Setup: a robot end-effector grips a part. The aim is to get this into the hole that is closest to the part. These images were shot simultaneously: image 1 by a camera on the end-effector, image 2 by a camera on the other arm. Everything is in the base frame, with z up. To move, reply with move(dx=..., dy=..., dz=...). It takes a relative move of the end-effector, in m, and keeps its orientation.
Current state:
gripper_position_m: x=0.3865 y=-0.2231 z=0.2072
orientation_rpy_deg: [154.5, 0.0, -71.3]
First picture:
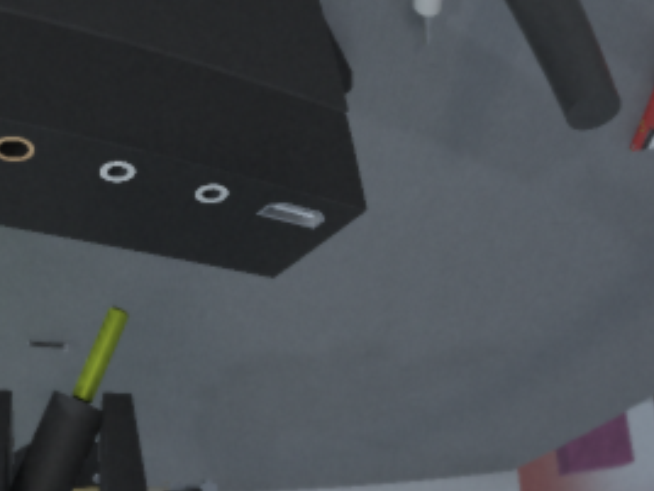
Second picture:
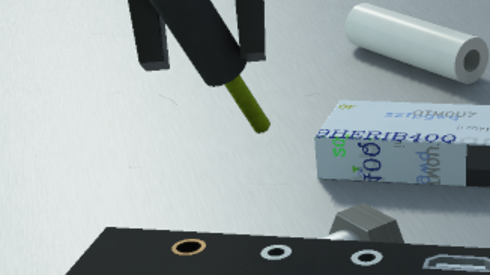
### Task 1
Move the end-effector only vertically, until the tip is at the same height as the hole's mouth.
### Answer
move(dx=0.0000, dy=0.0000, dz=-0.0306)
